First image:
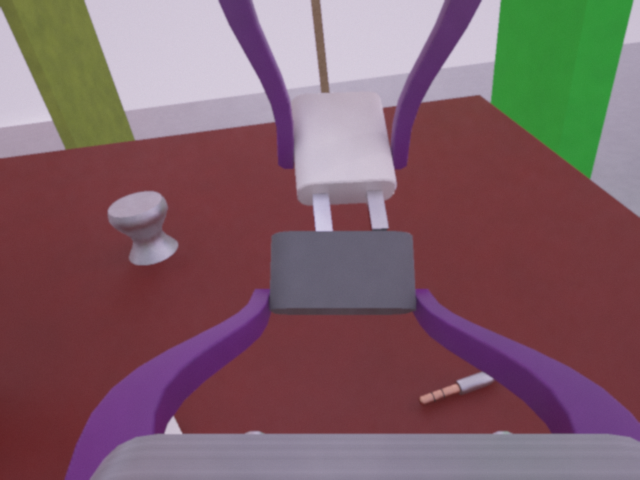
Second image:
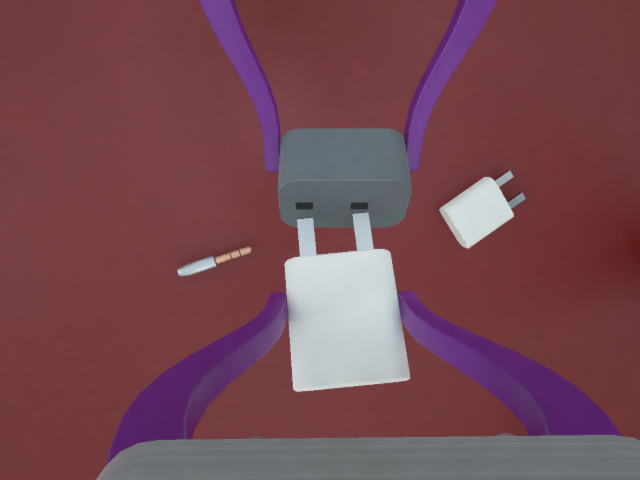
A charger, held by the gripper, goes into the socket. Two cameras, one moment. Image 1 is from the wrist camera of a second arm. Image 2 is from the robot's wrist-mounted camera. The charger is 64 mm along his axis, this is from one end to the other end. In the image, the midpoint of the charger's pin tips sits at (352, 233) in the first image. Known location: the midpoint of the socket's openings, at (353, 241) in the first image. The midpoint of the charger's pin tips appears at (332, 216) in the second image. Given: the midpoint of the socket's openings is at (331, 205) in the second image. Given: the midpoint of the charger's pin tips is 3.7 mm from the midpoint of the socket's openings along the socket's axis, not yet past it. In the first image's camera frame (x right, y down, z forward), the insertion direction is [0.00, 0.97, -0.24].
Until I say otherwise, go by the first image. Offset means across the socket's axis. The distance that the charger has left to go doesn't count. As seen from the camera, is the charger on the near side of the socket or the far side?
far
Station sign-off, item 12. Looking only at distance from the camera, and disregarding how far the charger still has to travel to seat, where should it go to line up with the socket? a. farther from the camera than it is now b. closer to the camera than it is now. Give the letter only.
b
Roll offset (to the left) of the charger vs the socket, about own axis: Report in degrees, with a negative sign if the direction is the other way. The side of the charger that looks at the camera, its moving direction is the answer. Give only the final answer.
-3
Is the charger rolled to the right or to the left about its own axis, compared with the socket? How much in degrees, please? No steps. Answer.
3° right
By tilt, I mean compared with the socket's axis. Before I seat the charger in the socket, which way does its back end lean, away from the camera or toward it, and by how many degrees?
Away from the camera, by 11 degrees.
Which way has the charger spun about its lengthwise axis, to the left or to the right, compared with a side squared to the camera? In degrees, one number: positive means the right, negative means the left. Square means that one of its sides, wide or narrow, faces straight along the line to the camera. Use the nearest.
9
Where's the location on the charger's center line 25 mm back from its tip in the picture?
(345, 179)
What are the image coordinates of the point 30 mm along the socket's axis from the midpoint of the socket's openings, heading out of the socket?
(352, 168)
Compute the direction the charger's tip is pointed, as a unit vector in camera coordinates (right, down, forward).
[0.09, 0.90, -0.42]
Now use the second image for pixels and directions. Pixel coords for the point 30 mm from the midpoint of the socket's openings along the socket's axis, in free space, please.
(333, 272)
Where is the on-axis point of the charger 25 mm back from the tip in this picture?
(339, 276)
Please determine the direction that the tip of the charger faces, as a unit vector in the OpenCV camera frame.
[-0.09, -0.93, 0.35]
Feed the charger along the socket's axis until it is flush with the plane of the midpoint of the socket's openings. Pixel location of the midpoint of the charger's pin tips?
(332, 209)
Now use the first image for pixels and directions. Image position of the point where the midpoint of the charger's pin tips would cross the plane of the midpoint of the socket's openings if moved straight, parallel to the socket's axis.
(352, 242)
